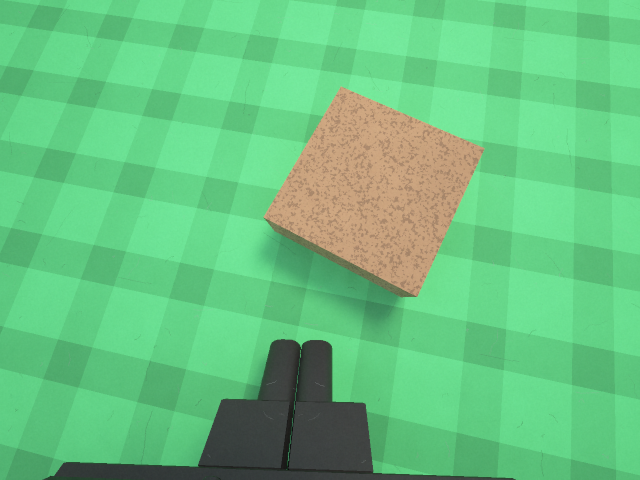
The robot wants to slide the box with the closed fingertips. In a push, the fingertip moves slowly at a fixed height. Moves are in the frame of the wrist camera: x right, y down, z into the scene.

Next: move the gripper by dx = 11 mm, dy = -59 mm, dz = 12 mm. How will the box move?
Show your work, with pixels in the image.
The push goes from [301, 344] to [325, 213].
In the image, it goes mostly up.
The center of mass is at [371, 193].
The push's line passes left of the center of mass.
Pushing up, left of the center of mass, turns it clockwise.
Answer: It slides, and turns clockwise by about 10° (seen from above).
